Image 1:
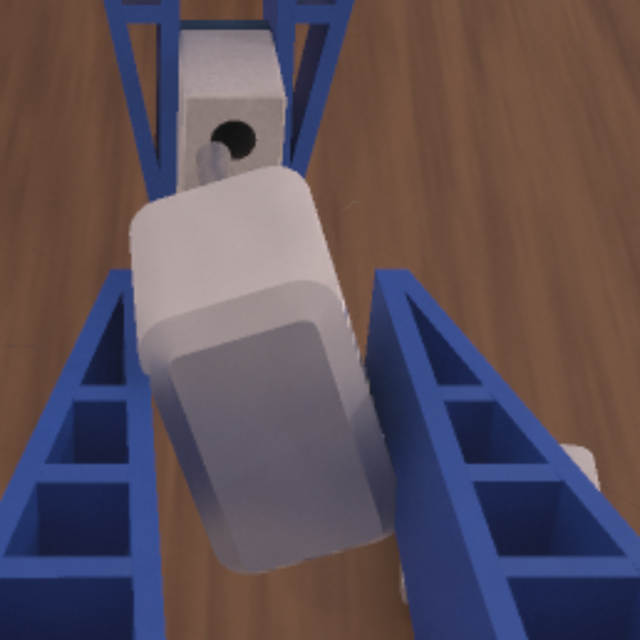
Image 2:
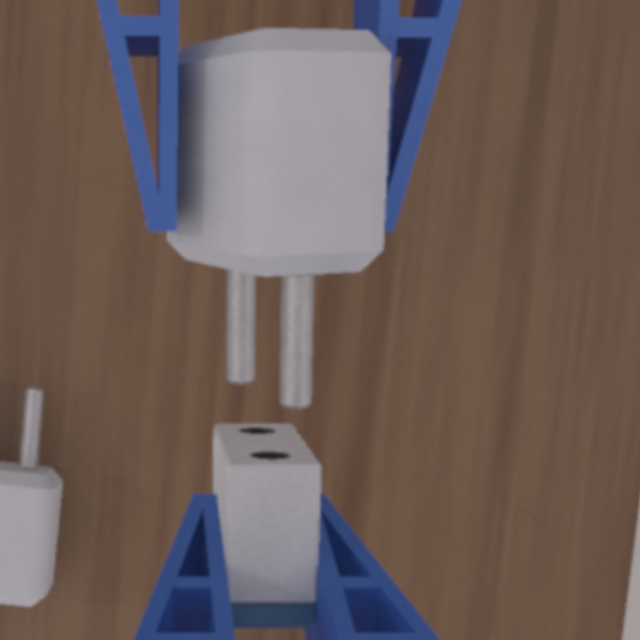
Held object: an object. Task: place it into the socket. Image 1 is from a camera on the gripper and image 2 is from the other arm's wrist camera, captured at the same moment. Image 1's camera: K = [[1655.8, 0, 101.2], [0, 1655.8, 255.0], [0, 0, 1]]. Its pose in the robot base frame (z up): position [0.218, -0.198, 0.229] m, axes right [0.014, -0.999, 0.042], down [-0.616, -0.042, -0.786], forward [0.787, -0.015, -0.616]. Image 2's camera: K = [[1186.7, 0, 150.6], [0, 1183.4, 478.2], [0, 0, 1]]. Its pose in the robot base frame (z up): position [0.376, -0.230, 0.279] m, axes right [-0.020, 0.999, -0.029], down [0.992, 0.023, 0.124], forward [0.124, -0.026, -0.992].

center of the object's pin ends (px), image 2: [266, 393]
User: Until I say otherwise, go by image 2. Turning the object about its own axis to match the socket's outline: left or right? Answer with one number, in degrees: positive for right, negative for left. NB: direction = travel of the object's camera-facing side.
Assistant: -18.8
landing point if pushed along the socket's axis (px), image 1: [230, 189]
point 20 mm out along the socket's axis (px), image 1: [241, 288]
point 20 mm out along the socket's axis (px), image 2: [266, 308]
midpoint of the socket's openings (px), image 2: [263, 442]
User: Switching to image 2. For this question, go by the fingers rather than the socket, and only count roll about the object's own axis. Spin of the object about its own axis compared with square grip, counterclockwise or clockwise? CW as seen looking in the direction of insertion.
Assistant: counterclockwise
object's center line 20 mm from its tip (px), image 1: [250, 302]
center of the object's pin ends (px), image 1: [234, 219]
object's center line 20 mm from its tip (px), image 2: [268, 255]
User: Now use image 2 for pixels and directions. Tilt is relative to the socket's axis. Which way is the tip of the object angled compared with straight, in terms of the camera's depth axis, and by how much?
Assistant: Away from the camera, 2.7°
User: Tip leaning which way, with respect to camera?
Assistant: Away from the camera.
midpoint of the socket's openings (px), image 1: [230, 204]
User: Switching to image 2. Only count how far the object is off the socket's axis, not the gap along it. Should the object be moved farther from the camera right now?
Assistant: Yes
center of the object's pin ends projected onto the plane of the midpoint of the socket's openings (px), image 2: [265, 445]
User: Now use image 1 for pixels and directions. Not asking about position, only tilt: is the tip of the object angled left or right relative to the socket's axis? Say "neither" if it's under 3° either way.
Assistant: neither
